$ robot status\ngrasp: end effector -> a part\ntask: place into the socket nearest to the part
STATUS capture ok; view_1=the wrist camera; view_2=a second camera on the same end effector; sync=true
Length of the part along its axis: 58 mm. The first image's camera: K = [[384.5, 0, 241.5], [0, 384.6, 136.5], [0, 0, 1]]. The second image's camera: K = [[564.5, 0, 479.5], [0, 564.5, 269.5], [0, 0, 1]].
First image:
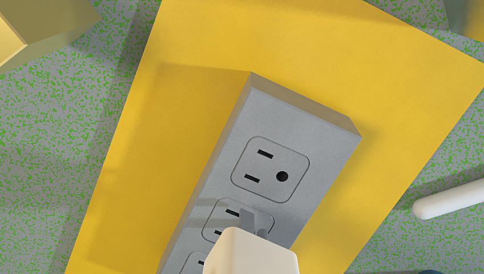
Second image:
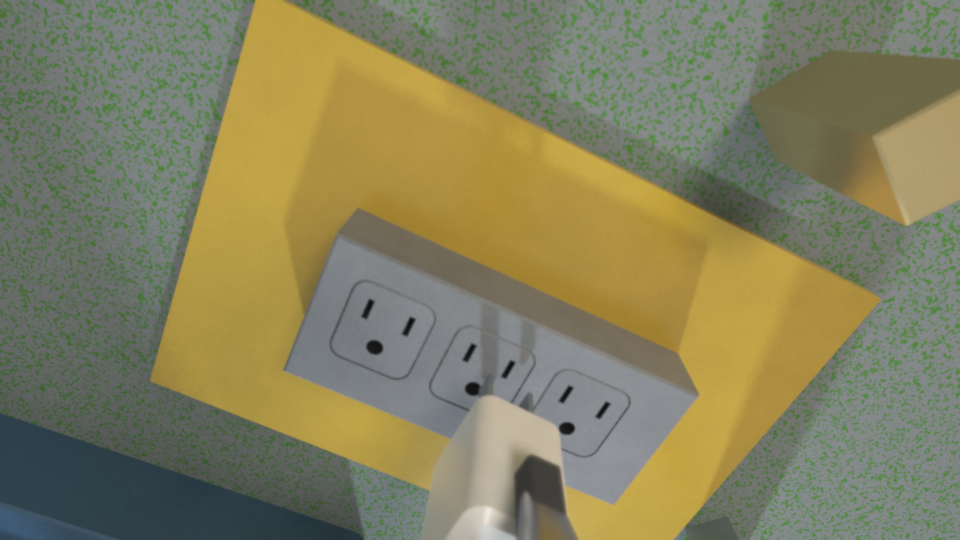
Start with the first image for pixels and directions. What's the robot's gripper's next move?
Twist the part 3 degrees counterclockwise, as seen from its back end. Shift the part 5.7 mm left and 5.2 mm away from the camera. Then slide it straight in.
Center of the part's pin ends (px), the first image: (250, 227)
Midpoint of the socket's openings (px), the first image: (237, 227)
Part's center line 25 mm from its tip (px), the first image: (250, 269)
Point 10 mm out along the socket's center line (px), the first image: (236, 242)
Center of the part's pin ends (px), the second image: (497, 403)
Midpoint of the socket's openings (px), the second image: (481, 374)
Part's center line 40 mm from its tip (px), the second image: (492, 510)
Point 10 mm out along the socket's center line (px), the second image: (480, 394)
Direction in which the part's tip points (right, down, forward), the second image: [0.06, -0.40, 0.92]
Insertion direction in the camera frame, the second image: [0.05, -0.40, 0.92]
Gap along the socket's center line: 6.0 mm
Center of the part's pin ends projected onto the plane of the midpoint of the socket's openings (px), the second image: (497, 391)
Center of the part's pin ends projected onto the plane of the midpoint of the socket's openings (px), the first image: (250, 218)
